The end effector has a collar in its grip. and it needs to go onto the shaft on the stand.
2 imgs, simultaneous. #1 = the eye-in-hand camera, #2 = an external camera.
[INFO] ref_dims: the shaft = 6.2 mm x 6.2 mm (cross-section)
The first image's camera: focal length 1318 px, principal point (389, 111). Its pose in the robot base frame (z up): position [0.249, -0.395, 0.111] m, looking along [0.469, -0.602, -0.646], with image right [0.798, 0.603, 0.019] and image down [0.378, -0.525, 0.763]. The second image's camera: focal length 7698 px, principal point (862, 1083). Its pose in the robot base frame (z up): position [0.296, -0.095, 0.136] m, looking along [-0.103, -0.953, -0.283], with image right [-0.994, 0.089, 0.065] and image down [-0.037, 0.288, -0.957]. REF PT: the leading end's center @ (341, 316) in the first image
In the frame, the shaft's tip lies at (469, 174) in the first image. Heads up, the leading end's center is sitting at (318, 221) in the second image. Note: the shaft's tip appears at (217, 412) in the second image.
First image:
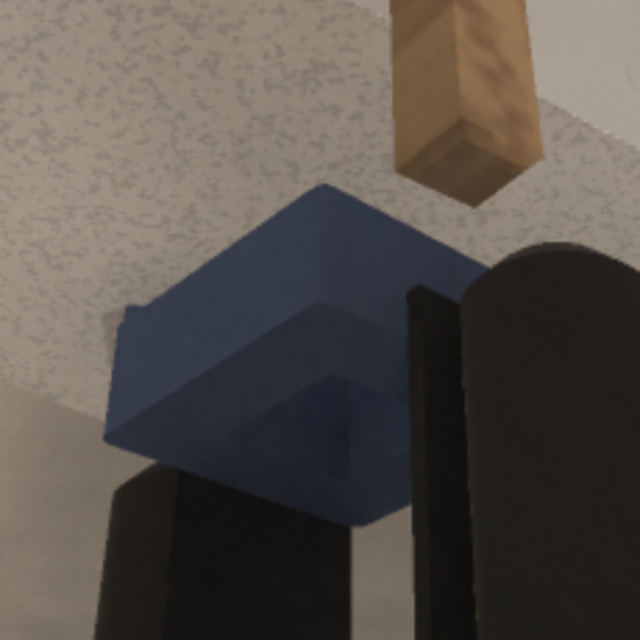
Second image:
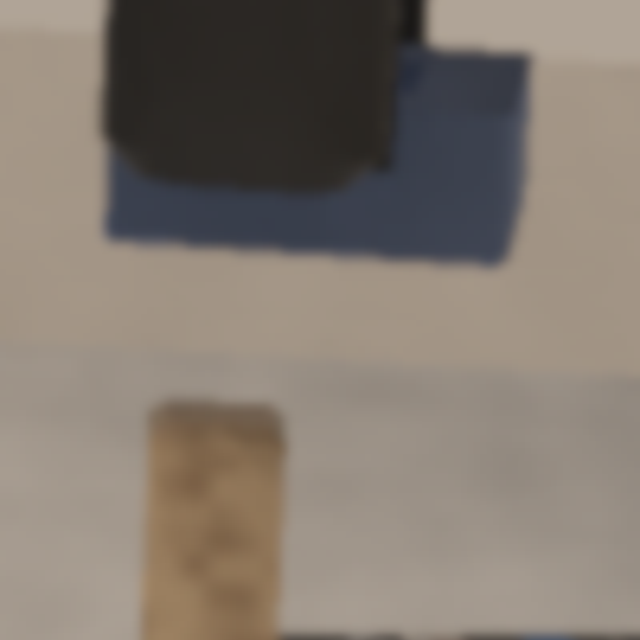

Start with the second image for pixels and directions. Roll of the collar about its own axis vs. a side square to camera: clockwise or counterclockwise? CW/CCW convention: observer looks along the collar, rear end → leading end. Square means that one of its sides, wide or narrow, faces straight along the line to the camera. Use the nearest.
Clockwise
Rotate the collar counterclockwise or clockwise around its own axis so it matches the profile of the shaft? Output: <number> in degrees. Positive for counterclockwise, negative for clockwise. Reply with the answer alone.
5
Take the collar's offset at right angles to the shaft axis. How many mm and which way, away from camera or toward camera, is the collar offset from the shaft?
7 mm away from the camera.
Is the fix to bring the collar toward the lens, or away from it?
Toward the lens, 7 mm.
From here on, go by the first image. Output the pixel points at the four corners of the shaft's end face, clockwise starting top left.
(412, 180), (464, 138), (527, 169), (474, 208)
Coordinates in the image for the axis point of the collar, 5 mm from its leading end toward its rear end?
(341, 396)
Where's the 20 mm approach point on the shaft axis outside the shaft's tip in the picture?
(493, 502)
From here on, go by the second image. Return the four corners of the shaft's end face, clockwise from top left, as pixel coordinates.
(165, 399), (269, 403), (271, 425), (165, 420)
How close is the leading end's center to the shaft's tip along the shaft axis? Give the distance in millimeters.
8 mm
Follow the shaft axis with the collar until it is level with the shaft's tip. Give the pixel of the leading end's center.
(311, 387)
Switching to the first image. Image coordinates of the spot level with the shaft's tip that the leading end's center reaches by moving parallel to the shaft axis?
(342, 203)
